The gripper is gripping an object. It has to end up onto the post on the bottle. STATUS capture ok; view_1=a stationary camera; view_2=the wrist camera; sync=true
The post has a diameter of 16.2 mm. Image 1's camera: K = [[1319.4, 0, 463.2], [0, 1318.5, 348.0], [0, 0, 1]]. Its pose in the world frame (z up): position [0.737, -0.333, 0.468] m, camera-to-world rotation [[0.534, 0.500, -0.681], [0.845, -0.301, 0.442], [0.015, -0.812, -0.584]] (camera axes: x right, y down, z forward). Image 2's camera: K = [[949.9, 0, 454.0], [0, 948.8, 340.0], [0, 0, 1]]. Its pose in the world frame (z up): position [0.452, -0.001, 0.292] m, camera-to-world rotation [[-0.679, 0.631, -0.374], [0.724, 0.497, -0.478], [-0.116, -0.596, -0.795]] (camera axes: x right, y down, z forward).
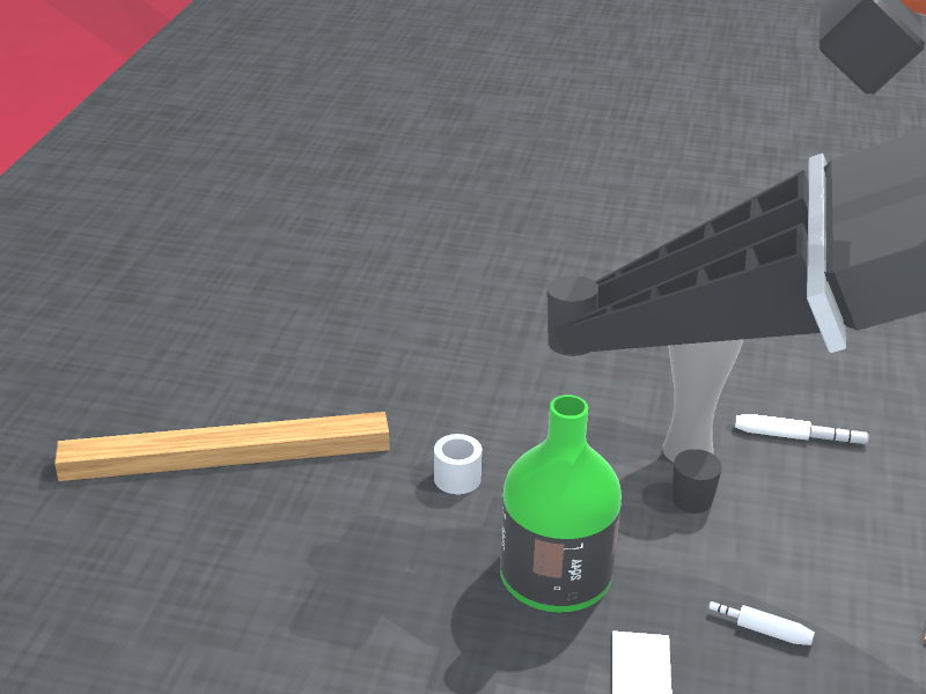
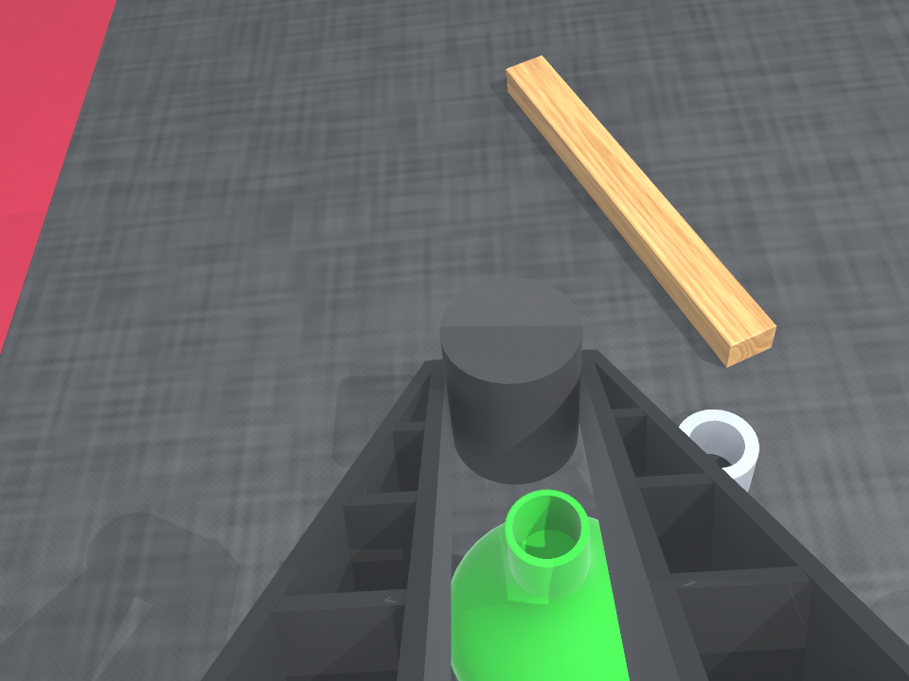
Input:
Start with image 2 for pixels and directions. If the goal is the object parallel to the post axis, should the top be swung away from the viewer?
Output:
no
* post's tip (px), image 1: [569, 406]
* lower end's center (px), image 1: [573, 342]
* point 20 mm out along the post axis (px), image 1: [572, 368]
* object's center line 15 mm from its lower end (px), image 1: [572, 310]
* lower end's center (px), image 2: [515, 432]
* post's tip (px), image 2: [546, 526]
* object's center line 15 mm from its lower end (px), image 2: [512, 374]
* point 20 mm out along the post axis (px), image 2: [542, 476]
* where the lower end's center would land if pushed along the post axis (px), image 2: [527, 527]
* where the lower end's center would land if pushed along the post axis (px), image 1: [567, 411]
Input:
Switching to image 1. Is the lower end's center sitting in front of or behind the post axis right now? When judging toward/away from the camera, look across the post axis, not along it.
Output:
in front
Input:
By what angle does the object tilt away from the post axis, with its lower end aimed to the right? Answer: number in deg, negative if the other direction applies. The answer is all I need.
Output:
4.0
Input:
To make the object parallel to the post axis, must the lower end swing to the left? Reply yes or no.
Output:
yes
